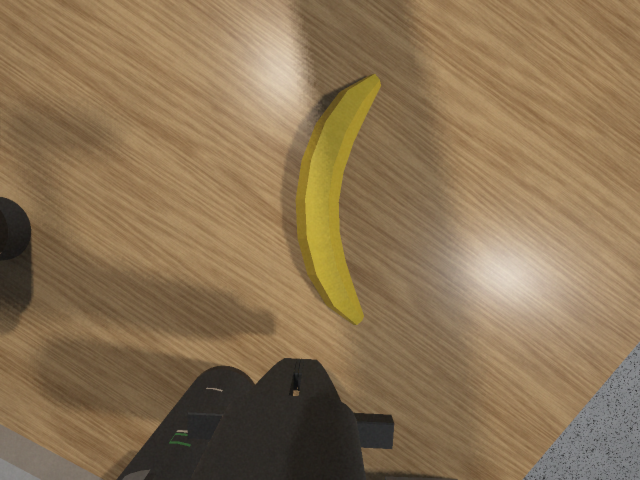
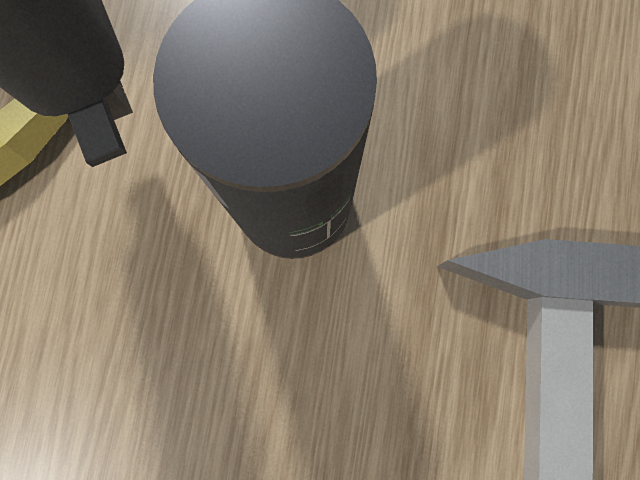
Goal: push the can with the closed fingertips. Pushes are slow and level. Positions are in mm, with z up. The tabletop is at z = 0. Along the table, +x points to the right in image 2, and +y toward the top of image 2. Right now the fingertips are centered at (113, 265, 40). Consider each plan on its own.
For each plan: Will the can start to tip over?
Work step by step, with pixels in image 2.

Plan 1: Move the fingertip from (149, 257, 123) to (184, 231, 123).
Center of mass: (283, 160)
Path: (137, 0) to (268, 94)
The push is 123 mm up, and the edge of the base is 26 mm past the center of mass.
Tipping takes table friction over about 0.2, and most tables have more.
Answer: Yes

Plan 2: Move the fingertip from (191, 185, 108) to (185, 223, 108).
Center of mass: (283, 160)
Path: (298, 278) to (277, 143)
The push is 108 mm up, and the edge of the base is 26 mm past the center of mass.
Tipping takes table friction over about 0.2, and most tables have more.
Answer: Yes
